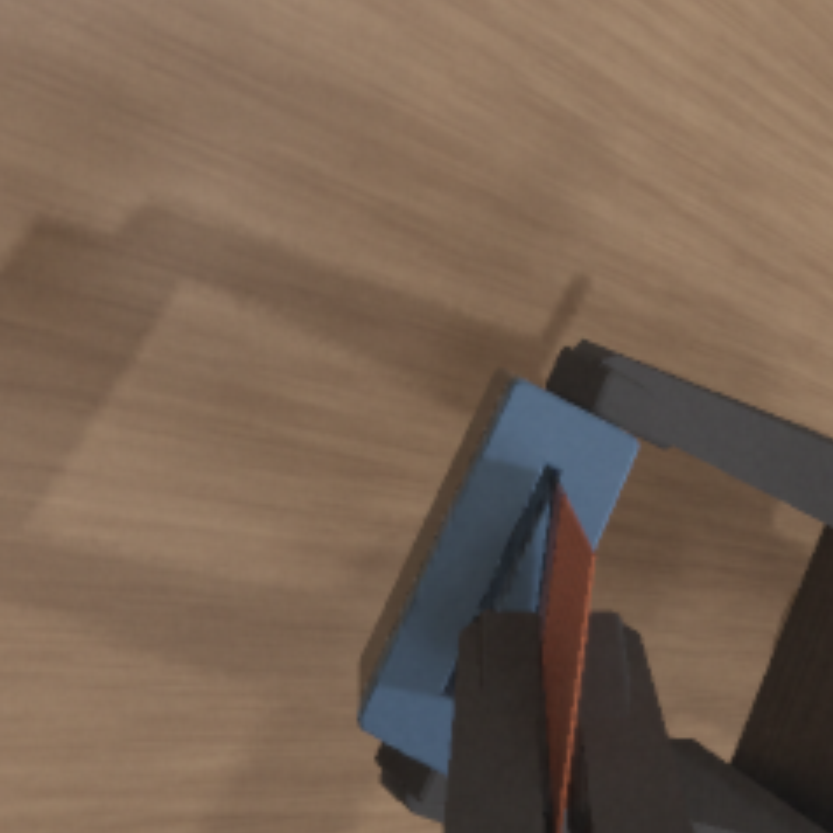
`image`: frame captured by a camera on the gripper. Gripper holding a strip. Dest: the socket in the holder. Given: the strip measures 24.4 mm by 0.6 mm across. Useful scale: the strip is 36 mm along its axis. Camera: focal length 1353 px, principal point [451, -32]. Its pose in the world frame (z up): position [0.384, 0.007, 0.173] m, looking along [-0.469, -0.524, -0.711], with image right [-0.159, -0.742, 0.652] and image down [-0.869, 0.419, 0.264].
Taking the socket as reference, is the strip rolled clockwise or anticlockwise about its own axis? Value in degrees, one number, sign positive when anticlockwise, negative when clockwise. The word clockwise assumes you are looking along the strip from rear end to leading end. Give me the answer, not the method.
18

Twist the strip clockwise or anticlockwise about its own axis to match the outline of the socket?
Clockwise

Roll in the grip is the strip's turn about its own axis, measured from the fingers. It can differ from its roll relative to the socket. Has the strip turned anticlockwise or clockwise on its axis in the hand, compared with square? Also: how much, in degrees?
Clockwise, 8°

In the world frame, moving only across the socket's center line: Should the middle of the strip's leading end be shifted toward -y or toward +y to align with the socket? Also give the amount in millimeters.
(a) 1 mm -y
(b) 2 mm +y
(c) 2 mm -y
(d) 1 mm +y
b

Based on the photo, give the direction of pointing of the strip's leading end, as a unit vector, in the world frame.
[-0.62, -0.43, -0.66]

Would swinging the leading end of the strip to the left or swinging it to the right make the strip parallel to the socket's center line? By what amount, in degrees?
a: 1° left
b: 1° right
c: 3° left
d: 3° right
c

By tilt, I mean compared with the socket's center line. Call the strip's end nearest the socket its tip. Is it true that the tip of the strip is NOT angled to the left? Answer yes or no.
yes

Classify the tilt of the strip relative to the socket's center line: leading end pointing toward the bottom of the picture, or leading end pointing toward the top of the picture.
Up

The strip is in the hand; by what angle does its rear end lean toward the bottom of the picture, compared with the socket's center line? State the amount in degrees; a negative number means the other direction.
2

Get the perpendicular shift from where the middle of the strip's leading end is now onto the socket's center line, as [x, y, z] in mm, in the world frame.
[1.8, 2.3, -3.1]

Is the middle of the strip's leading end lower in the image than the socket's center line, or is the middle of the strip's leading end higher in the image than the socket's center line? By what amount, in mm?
Lower, 1 mm

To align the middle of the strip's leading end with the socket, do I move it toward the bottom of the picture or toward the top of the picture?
Up

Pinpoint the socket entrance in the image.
[502, 580]

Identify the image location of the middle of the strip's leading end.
[540, 595]

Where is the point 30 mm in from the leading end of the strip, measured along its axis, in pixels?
[566, 687]

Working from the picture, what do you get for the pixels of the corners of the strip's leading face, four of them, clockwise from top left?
[552, 481], [557, 482], [527, 712], [522, 711]

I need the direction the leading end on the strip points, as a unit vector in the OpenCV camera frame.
[-0.01, 0.19, 0.98]

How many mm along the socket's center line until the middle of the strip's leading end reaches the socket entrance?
Hard to tell when looking along the axis: about 0 to 4 mm. A side view would help.

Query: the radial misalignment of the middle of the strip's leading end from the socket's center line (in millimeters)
4 mm
